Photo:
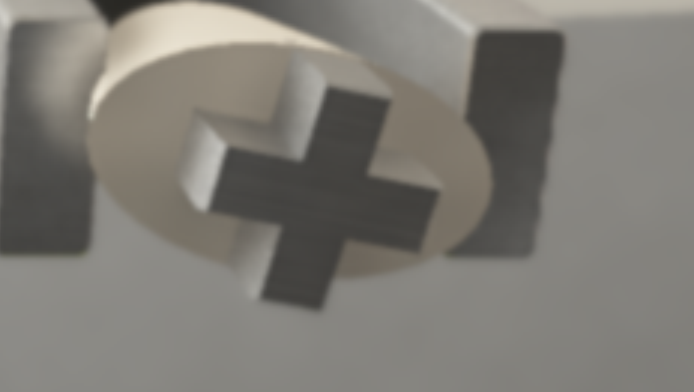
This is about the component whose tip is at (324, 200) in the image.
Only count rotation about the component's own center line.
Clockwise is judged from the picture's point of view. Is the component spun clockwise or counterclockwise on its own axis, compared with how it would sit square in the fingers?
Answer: clockwise
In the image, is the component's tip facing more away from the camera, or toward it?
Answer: toward
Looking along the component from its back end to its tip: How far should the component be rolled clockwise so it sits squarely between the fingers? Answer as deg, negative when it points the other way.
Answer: +11
